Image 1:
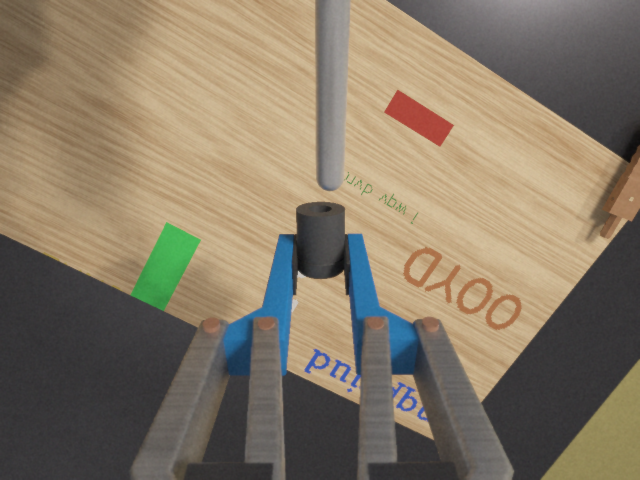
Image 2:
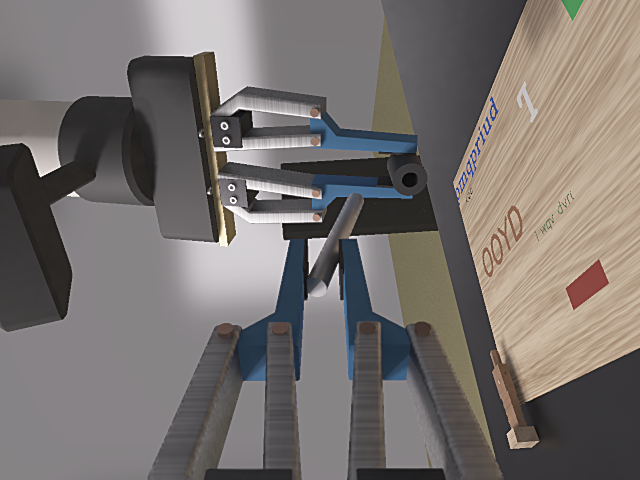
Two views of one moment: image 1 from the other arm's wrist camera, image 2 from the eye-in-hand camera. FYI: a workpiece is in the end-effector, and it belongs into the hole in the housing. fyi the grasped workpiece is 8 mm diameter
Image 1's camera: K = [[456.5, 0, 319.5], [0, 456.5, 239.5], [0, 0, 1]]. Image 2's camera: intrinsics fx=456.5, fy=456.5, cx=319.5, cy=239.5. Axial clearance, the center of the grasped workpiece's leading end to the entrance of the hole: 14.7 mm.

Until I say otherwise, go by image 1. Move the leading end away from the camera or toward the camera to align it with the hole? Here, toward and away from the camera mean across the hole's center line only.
away

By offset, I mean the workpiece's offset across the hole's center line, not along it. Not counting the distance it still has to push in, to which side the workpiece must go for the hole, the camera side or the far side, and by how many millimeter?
To the far side, 27.8 mm.

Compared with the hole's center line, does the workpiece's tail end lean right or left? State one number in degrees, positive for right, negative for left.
1

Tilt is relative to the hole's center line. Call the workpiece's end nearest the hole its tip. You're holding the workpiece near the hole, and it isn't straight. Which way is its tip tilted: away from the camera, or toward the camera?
away

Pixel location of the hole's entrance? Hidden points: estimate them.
[320, 208]

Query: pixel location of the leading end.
[329, 189]

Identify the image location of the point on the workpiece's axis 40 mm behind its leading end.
[332, 41]

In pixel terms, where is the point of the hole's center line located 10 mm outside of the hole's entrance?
[320, 181]

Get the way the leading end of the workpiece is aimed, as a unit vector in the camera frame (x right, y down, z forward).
[0.00, 0.81, 0.59]

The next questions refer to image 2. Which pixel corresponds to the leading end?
[356, 197]

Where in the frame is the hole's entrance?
[410, 179]

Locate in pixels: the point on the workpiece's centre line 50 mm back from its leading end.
[332, 250]

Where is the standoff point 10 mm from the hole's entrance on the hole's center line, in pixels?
[413, 187]

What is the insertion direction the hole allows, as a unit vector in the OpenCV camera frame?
[0.00, -0.50, 0.87]

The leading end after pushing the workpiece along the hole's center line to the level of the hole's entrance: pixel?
[355, 185]

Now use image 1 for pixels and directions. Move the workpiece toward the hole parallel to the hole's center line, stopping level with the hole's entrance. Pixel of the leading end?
[329, 236]

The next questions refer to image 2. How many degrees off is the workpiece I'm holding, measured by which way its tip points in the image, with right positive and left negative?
14°

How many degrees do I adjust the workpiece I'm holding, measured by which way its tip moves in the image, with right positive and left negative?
-14°

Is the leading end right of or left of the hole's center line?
left
